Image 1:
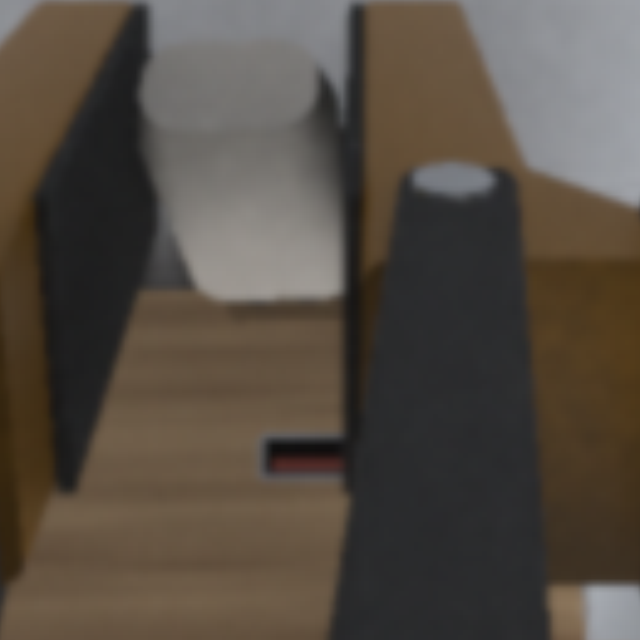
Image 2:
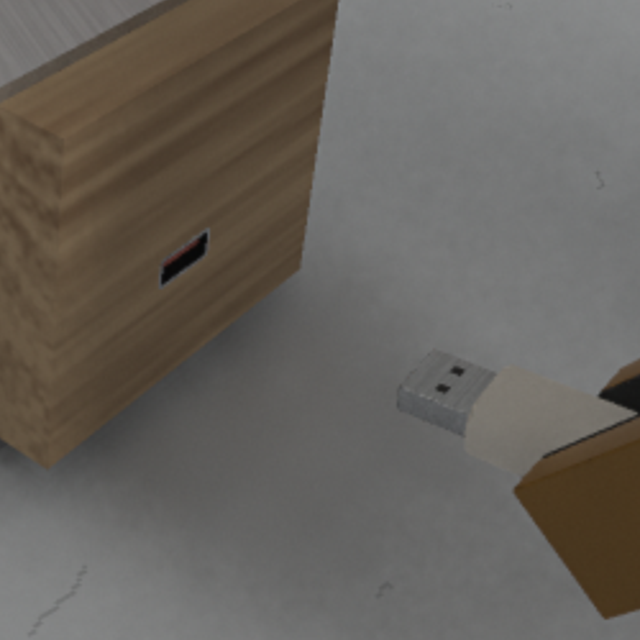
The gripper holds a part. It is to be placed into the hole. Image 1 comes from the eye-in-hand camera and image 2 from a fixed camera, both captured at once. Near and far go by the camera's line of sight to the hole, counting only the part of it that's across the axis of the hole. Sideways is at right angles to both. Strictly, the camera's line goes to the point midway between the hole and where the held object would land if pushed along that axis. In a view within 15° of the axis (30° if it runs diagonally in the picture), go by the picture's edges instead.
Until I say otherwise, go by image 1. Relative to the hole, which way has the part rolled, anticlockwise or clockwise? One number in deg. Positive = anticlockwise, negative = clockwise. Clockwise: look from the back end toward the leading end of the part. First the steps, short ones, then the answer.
Across its leading end, its midline runs from (232, 302) to (345, 299)
Matched to the hole, that would run from (232, 303) to (345, 298)
So it's rolled about 1° clockwise
Final answer: -1
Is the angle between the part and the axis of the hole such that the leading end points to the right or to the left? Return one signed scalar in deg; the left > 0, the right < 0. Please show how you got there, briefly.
Leading end at (289, 301)
30 mm back along its center line: (254, 174)
If it were straight, that would be at (275, 149)
The difference has a component of 22.9 px to the left
At about 11.26 px/mm, that's 22.9 / 11.26 = 2.0 mm
Its back end leans asin(2.0 / 30) = 4° that way, so its leading end points to the right
Final answer: -4
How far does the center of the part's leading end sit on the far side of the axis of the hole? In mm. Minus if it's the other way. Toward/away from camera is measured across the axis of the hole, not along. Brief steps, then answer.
Image 1: leading end at (289, 301), hole at (310, 456)
Image 2: leading end at (415, 378), hole at (184, 258)
Let g be the gap along the axis, d the offset away from image 1's camera, and s the offset to the right in image 1
s ≈ -1.0 mm
In image 1 it looks 16.2 mm out along the axis: 0.36 g + 0.93 d + 0.01 s = 16.2
In image 2 it looks 40.0 mm out along the axis: 0.89 g + 0.33 d - 0.31 s = 40.0
Solving: g = 44.5 mm, d = 0.2 mm
Final answer: 0.2
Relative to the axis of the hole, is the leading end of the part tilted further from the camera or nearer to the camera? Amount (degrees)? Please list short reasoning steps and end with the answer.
If it were straight, the part would be seen about 27° from end-on
It's seen about 23° from end-on
Its back end leans 27 - 23 = 4° nearer to the camera, so its leading end points further from the camera
Final answer: 4 degrees further
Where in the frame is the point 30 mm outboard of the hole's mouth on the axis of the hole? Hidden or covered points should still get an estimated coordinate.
(303, 358)
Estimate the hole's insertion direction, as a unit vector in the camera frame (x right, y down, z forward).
[0.00, 0.55, 0.84]
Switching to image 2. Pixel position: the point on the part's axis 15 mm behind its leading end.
(505, 414)
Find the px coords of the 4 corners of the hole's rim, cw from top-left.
(162, 262), (207, 230), (205, 253), (160, 286)
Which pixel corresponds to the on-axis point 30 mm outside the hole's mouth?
(333, 338)
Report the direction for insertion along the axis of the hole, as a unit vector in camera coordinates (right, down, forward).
[-0.76, -0.36, 0.54]
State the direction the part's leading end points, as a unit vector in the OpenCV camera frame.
[-0.80, -0.26, 0.54]
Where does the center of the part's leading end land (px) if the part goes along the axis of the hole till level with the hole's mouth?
(188, 256)
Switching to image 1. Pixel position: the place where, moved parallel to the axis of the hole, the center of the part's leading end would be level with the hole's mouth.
(303, 455)
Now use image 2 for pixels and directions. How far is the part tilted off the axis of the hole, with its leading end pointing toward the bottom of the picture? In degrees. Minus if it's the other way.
6
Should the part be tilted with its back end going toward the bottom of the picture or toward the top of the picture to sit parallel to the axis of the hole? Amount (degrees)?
6 degrees down
